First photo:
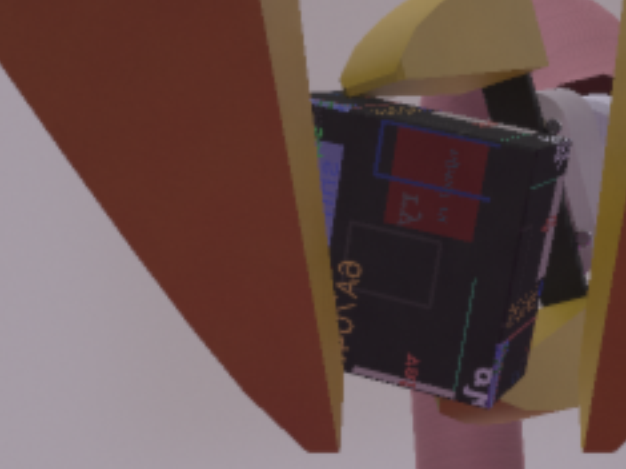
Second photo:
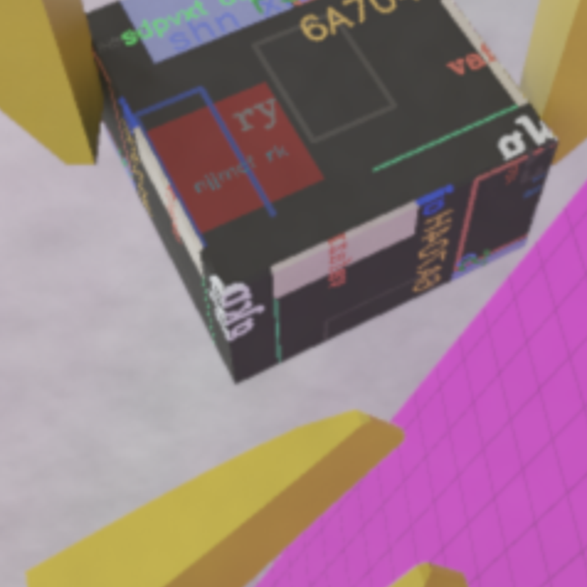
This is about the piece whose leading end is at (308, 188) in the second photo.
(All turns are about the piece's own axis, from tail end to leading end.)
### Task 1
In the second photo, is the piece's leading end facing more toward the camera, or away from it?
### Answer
away

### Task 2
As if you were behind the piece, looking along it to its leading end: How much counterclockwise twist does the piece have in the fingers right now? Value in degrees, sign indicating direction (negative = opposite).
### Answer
27

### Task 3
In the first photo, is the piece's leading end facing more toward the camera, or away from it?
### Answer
toward

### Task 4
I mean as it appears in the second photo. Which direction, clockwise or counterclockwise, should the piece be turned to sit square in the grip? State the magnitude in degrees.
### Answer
27° clockwise
